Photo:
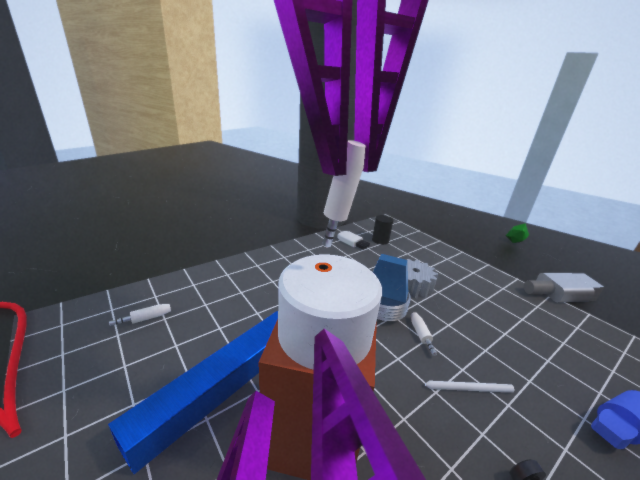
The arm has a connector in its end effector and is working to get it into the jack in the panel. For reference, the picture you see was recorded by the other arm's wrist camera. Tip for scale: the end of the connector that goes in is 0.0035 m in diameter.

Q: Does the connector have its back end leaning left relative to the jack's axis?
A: no
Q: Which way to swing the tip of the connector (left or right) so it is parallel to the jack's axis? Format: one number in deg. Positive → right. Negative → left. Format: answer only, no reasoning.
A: 9.3
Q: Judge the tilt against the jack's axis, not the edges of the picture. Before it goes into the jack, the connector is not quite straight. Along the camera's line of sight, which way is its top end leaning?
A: Toward the camera
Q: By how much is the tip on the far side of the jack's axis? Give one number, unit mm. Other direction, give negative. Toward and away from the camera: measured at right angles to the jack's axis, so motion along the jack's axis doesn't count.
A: -2.7
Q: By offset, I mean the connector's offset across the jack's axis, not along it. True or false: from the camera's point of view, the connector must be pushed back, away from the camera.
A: True
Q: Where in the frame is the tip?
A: [326, 245]
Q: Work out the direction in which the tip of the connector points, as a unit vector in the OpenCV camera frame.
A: [-0.22, 0.82, 0.52]
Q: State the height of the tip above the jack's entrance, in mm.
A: 11.9
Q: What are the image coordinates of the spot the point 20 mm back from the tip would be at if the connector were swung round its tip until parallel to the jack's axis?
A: [331, 197]
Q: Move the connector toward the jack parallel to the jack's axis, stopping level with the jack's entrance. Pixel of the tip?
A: [323, 270]
